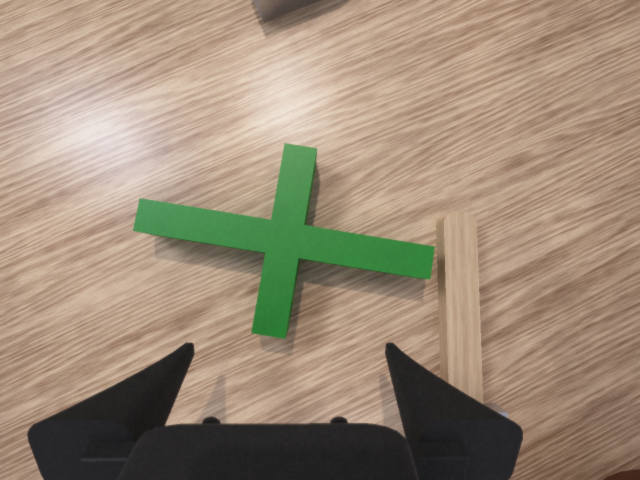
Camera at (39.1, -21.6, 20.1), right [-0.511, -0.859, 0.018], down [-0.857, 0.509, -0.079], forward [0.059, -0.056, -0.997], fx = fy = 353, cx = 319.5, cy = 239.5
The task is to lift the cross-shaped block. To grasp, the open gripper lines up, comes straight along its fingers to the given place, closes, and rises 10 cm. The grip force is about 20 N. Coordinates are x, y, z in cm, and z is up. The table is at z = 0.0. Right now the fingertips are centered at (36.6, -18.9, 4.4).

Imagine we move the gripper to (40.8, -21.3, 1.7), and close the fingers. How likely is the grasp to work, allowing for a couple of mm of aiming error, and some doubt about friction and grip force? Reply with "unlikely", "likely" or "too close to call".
unlikely
